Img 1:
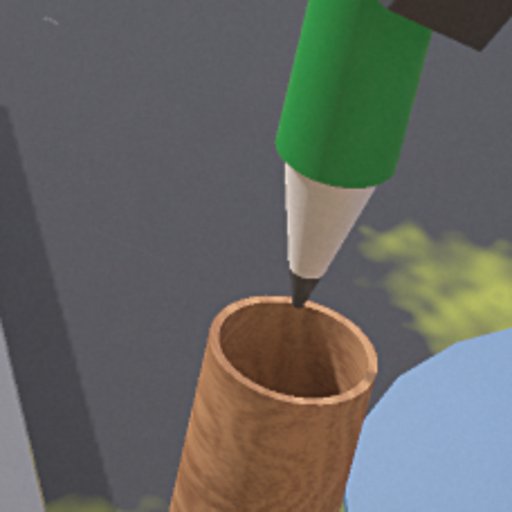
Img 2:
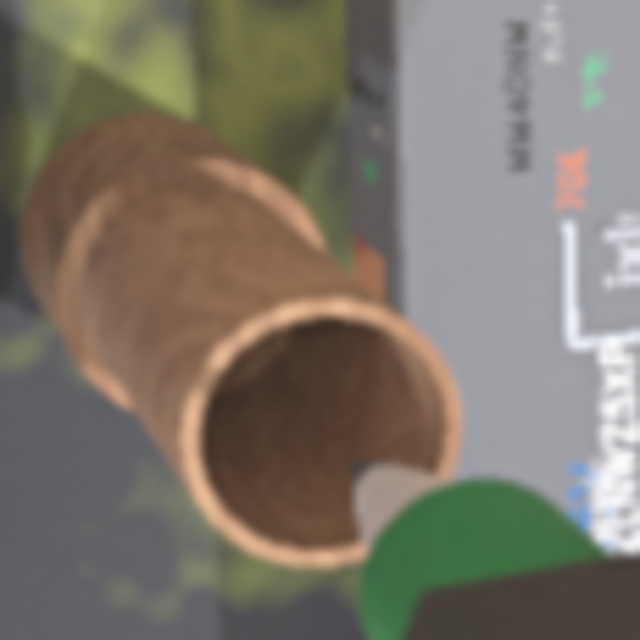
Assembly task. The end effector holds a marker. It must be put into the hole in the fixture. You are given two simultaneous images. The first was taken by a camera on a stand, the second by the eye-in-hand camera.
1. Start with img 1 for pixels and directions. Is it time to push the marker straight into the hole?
Yes. It's lined up and straight, so slide it straight in.
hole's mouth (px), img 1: [293, 349]
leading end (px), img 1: [297, 304]
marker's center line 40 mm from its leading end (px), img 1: [362, 47]
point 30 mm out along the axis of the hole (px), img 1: [339, 162]
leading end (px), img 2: [361, 467]
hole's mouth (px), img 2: [324, 435]
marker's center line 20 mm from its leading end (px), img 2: [451, 562]
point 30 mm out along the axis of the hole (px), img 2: [457, 575]
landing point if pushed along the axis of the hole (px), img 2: [333, 438]
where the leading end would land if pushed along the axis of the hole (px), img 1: [287, 347]
